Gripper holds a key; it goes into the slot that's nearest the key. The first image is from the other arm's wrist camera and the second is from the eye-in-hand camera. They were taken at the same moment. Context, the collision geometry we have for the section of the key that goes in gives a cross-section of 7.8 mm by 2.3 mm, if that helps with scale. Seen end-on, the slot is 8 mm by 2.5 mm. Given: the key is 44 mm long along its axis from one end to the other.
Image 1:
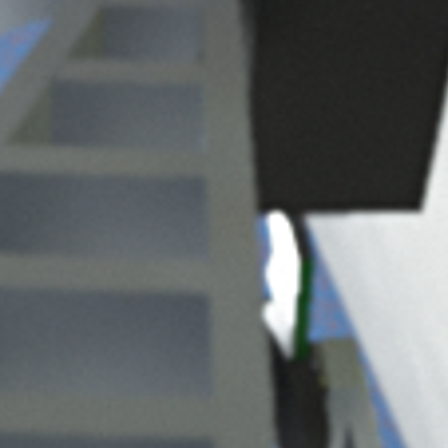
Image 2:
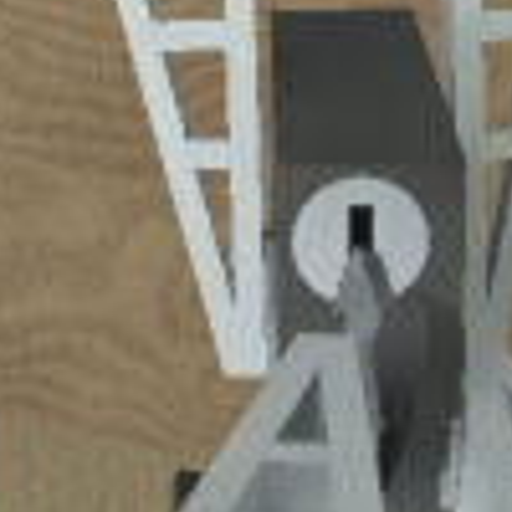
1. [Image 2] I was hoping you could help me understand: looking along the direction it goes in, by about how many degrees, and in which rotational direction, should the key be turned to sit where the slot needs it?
19° counterclockwise
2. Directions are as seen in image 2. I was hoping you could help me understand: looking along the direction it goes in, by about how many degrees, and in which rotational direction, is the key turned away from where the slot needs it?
19° clockwise
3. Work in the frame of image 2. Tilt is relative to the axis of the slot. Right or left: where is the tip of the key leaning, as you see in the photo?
left
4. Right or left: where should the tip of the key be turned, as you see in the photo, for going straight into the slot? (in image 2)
right
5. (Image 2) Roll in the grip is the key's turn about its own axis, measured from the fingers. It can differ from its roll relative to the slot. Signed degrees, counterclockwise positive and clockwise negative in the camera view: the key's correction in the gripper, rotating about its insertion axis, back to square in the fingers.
14°
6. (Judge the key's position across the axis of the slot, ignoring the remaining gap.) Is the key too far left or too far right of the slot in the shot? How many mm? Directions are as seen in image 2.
Left, 1.2 mm
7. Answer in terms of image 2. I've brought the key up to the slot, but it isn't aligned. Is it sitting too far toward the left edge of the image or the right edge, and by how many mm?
The left edge, 1.2 mm
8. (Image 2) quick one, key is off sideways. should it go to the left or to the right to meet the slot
to the right
